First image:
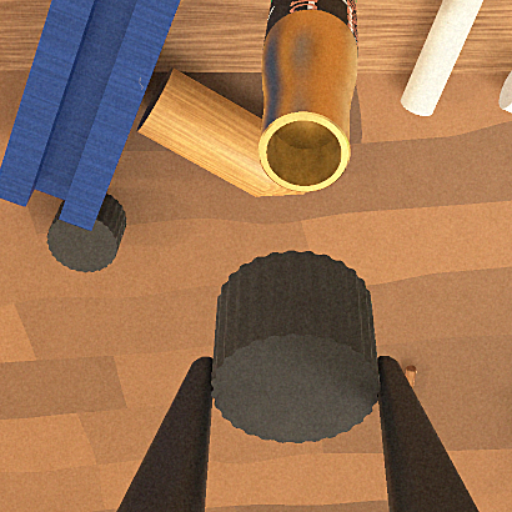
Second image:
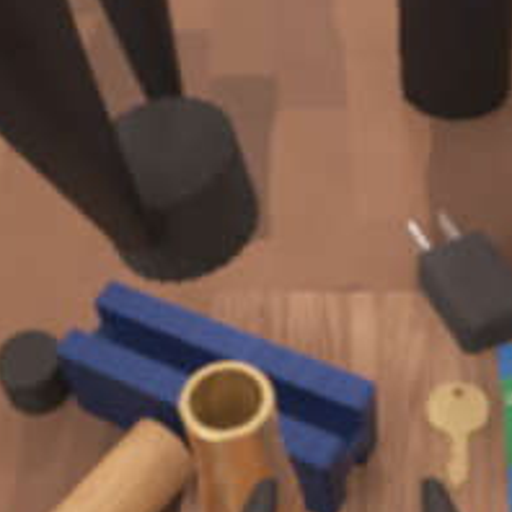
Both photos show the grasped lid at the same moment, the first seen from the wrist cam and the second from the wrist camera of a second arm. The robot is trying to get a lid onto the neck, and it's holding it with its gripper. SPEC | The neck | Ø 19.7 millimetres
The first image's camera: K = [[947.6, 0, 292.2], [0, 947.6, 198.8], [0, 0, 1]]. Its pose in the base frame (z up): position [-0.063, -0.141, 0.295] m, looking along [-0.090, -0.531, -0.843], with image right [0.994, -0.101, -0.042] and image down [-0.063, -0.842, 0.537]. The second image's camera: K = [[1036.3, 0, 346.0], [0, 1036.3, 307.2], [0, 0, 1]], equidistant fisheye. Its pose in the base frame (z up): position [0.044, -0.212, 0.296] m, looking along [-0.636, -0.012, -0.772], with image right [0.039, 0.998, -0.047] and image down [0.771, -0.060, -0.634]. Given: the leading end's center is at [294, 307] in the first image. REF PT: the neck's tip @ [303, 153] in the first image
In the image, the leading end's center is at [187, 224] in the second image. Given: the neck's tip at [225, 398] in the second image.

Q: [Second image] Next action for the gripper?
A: Swing the lid's back end 7 deg right, pivoting on its leading end. Shift the lid 0.6 mm left. Then slide it straight on.
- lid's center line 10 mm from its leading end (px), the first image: [295, 352]
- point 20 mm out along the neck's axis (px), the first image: [300, 204]
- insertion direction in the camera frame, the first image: [0.04, -0.54, 0.84]
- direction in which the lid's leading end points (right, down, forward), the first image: [-0.01, -0.63, 0.77]
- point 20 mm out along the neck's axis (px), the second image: [211, 340]
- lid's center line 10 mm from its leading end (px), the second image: [169, 184]
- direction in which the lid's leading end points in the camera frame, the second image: [0.17, 0.59, 0.79]
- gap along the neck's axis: 52.5 mm
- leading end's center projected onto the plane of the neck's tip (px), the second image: [228, 399]
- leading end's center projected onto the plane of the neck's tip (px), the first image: [304, 151]
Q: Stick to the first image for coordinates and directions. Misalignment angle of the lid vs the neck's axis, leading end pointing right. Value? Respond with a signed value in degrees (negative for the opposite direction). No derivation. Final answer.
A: -3
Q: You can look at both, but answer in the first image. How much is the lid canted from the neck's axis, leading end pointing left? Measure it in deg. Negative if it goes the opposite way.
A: 3
